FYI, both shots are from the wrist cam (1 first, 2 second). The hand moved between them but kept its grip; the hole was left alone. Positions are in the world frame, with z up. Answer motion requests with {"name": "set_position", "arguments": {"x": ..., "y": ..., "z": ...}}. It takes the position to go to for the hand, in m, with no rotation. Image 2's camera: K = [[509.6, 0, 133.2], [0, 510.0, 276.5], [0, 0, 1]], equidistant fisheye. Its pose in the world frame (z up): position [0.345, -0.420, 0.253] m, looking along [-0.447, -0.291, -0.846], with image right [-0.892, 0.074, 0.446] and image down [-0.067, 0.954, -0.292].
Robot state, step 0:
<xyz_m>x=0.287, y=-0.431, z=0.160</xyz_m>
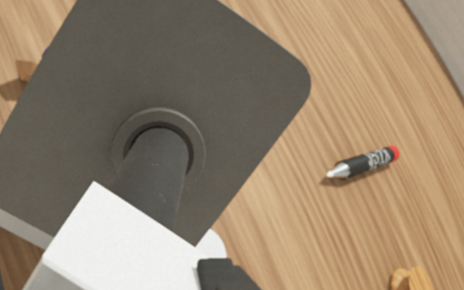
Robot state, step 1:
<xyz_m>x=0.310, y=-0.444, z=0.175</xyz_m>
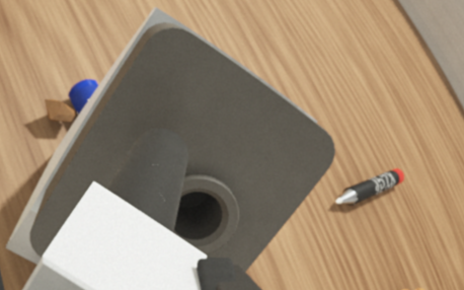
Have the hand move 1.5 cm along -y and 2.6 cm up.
{"name": "set_position", "arguments": {"x": 0.310, "y": -0.459, "z": 0.201}}
